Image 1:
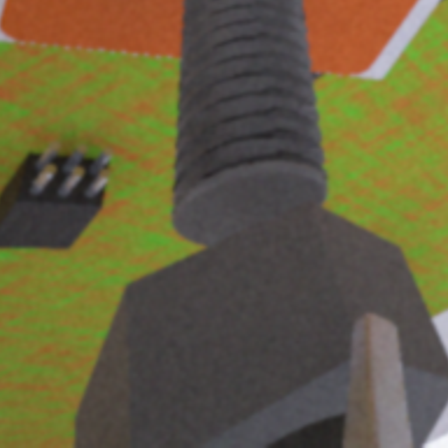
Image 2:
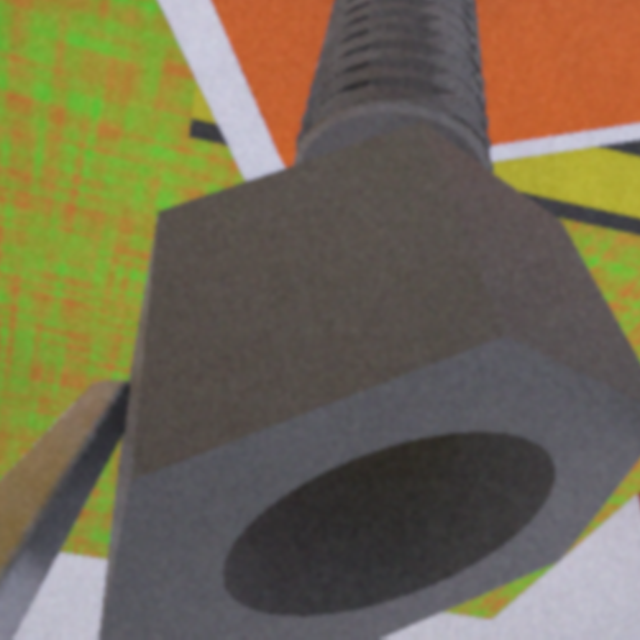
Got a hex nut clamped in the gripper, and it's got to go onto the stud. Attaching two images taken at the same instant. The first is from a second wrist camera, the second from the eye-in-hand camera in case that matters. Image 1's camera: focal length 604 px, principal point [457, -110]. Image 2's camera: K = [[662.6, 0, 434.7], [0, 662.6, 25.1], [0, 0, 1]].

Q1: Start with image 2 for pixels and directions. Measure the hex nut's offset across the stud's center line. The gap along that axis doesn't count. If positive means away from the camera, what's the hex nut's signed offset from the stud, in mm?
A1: +1.7 mm
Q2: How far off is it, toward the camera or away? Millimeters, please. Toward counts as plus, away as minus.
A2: -1.7 mm
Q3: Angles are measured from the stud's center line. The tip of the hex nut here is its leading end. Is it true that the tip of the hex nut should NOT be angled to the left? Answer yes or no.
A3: yes
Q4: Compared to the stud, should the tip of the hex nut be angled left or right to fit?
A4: Right.
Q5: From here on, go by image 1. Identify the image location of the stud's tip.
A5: [253, 211]
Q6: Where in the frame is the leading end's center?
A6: [253, 320]
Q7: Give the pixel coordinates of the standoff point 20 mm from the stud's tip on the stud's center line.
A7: [259, 364]
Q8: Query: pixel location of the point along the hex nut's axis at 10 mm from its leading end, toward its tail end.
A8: [269, 395]
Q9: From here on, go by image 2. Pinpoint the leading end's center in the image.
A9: [353, 296]
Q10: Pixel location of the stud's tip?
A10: [391, 185]
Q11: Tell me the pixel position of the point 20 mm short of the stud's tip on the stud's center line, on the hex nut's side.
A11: [379, 348]
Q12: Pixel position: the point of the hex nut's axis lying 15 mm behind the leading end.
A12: [384, 454]
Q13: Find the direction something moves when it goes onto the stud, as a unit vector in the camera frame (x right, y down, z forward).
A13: [0.00, -0.52, 0.85]
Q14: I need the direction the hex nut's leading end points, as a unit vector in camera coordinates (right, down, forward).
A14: [-0.27, -0.51, 0.82]
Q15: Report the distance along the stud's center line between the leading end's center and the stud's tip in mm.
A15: 13.7 mm
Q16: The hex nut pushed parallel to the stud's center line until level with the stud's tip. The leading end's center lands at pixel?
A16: [365, 193]
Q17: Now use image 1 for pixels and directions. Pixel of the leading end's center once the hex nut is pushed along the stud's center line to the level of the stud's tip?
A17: [250, 222]
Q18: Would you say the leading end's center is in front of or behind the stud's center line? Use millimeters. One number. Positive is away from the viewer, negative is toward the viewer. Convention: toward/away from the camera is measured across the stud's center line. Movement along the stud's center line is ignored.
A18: +3.3
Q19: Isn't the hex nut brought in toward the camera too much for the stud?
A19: No
